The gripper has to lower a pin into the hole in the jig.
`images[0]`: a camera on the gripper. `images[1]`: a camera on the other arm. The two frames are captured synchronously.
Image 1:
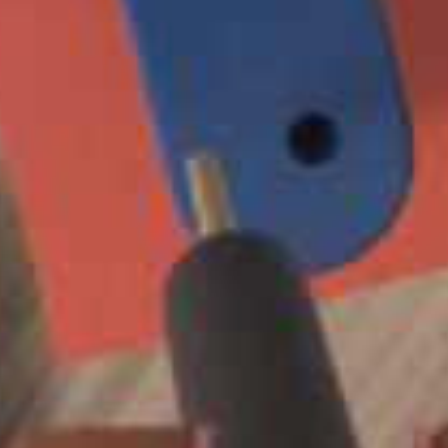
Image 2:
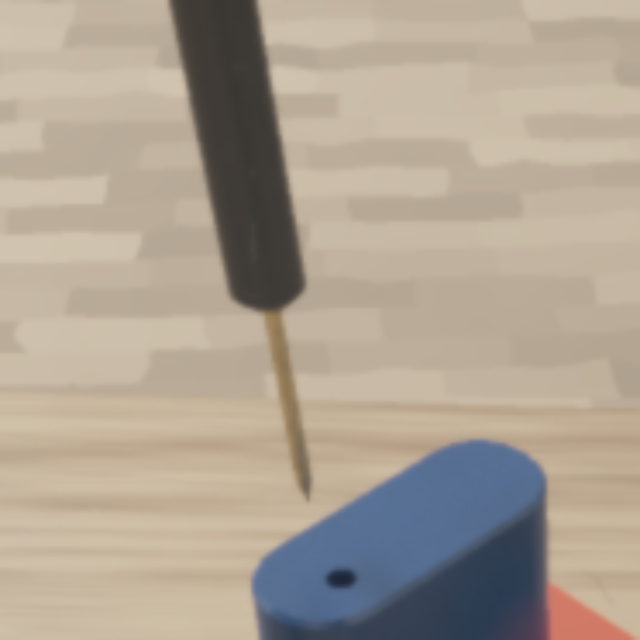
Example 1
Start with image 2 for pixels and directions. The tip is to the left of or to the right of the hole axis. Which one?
left

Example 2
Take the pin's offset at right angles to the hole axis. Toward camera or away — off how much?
7.9 mm away from the camera.

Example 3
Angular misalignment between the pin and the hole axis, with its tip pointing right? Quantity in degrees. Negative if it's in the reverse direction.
+3

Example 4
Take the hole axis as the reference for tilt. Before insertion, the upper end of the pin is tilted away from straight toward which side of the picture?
Left

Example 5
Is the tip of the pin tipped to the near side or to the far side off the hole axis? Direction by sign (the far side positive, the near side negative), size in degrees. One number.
+1
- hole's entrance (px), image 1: (313, 139)
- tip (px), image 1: (200, 153)
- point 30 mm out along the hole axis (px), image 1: (364, 249)
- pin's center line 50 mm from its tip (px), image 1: (264, 421)
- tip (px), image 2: (307, 500)
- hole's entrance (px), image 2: (341, 578)
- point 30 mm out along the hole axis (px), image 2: (318, 373)
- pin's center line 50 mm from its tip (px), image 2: (237, 130)
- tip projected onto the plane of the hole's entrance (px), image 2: (312, 539)
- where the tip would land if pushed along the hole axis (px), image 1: (194, 133)

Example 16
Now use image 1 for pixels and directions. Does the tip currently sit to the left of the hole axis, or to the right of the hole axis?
left
